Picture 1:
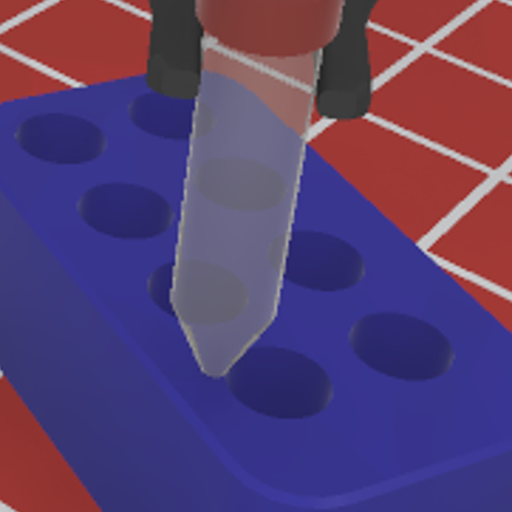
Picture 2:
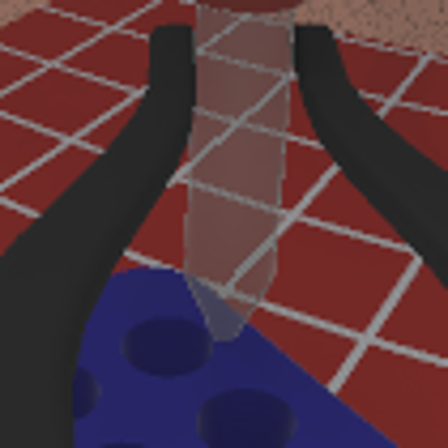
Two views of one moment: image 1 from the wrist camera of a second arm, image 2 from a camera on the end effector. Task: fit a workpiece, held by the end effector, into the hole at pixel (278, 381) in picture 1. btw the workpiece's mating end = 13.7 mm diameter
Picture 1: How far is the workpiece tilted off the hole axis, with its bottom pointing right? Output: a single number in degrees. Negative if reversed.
1

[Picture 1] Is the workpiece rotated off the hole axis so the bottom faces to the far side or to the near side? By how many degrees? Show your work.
Bottom at (213, 368)
50 mm back along its center line: (259, 67)
If it were straight, that would be at (273, 45)
The difference has a component of 22.2 px to the near side
At about 4.2 px/mm, that's 22.2 / 4.2 = 5.3 mm
Its rear end leans asin(5.3 / 50) = 6° that way, so its bottom points to the far side
=> Far side, 6°
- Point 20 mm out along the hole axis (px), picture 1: (303, 262)
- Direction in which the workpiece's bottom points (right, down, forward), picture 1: [-0.05, 0.81, 0.58]
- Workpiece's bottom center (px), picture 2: (224, 336)
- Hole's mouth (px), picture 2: (167, 346)
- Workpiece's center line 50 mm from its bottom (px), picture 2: (243, 46)
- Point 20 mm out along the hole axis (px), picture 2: (167, 249)
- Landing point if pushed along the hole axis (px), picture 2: (224, 342)
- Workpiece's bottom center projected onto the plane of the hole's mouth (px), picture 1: (212, 376)

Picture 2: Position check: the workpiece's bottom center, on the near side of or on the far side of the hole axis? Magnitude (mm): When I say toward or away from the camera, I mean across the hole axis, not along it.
Far side, 1.0 mm

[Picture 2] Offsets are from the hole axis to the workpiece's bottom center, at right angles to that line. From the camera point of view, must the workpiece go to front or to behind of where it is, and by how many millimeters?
To front, 1.0 mm
